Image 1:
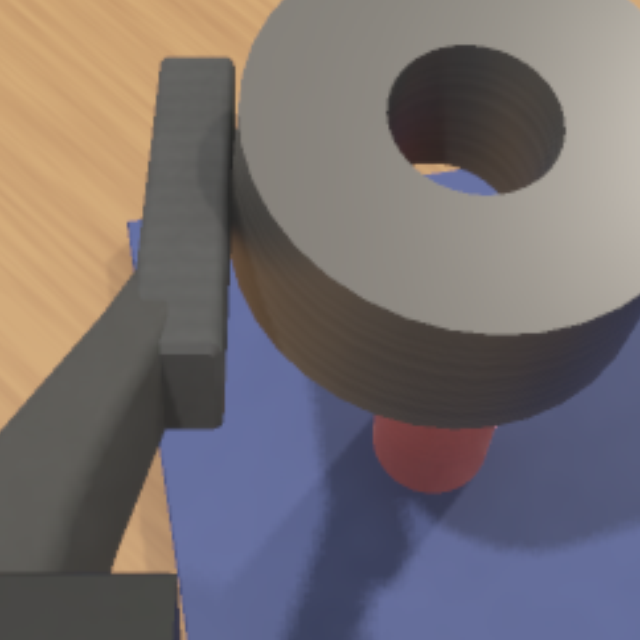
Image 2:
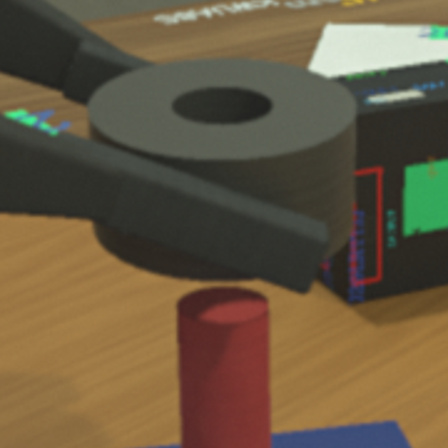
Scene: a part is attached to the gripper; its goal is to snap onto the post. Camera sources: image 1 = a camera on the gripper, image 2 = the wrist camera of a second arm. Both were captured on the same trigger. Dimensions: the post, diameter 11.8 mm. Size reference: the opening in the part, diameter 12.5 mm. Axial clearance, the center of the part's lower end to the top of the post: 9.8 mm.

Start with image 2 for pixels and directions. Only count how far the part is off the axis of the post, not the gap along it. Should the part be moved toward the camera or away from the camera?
toward the camera
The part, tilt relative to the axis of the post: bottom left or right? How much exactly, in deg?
Left, 1 deg
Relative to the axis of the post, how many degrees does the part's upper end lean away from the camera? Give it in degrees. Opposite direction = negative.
-4
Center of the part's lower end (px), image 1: (437, 231)
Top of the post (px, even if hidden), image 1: (464, 290)
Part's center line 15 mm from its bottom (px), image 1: (473, 125)
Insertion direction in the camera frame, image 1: [0.00, 0.53, 0.85]
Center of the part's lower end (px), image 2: (223, 223)
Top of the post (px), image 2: (222, 304)
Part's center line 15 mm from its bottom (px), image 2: (222, 113)
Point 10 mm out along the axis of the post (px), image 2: (220, 230)
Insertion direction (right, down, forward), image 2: [0.01, 0.94, 0.35]
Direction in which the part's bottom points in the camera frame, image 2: [-0.01, 0.91, 0.42]
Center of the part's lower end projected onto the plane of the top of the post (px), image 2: (224, 294)
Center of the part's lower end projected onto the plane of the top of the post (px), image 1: (427, 287)
